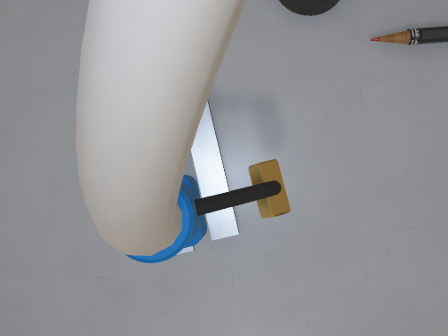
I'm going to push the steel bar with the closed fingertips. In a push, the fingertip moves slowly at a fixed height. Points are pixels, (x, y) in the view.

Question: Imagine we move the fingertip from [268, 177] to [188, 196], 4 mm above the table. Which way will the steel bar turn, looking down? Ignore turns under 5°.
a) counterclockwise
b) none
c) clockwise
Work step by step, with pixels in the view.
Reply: In the view, it goes mostly left.
The center of mass is at [209, 164].
The push's line passes below the center of mass.
Pushing left, below the center of mass, turns it clockwise.
Answer: c
